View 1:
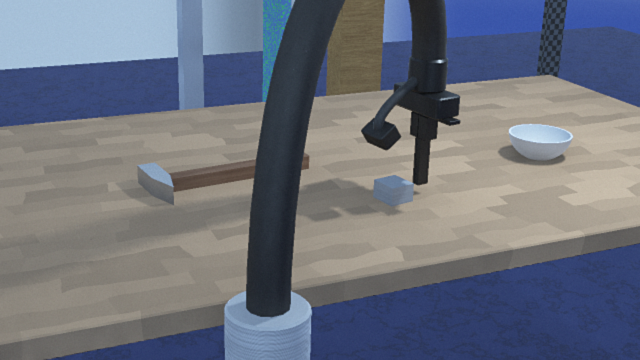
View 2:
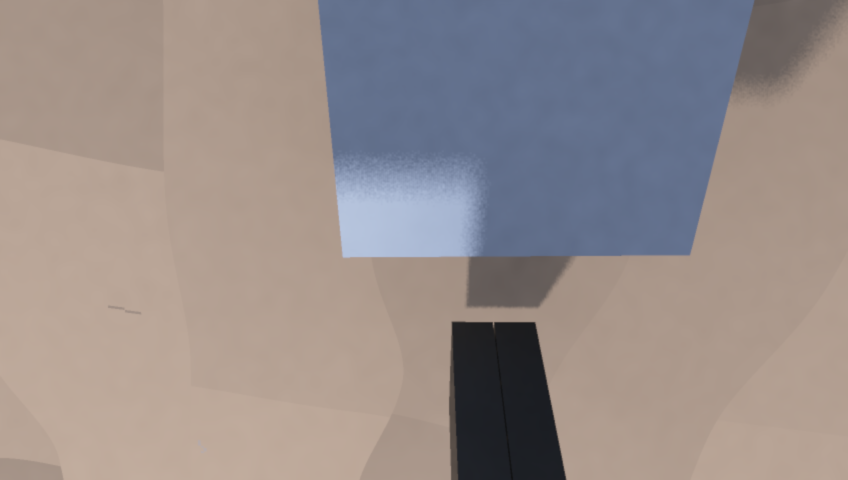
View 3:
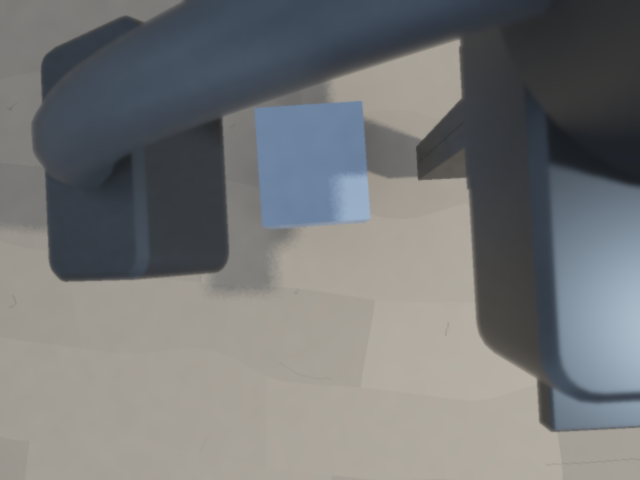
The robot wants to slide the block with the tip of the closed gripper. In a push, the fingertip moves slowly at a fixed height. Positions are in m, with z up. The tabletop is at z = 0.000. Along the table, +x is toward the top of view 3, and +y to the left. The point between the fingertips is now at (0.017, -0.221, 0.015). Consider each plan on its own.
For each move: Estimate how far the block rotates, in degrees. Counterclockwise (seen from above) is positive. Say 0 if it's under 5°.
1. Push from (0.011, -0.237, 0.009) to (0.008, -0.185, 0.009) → -6
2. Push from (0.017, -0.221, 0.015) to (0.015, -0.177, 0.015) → 0
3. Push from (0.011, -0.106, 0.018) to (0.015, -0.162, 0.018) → 0
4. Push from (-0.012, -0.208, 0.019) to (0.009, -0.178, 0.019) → -17
